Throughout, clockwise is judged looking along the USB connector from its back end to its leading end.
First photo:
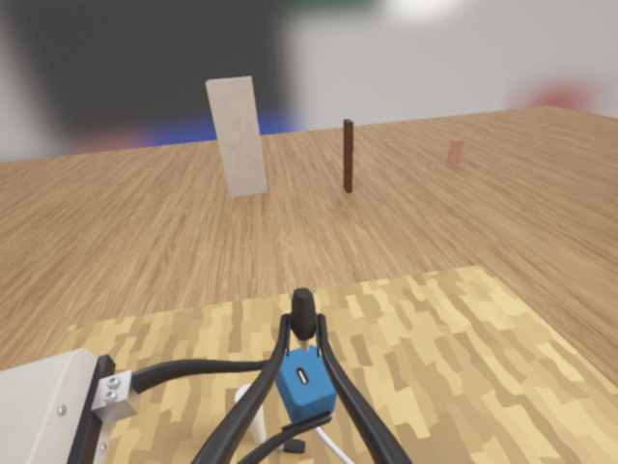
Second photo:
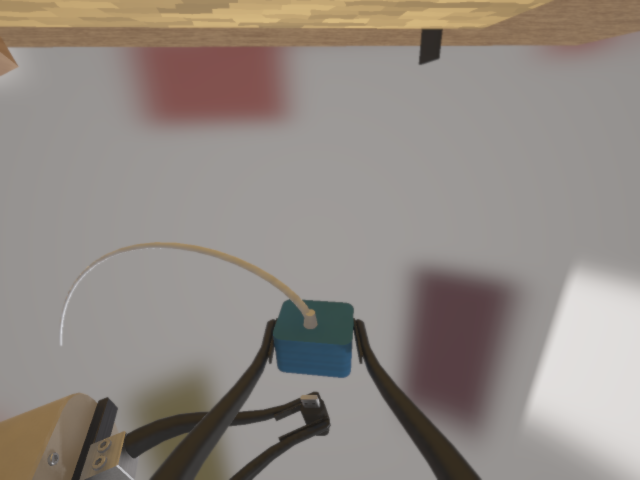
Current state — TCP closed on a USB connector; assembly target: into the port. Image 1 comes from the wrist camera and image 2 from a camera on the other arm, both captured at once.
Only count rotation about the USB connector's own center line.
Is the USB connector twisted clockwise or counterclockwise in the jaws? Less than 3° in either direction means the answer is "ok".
counterclockwise
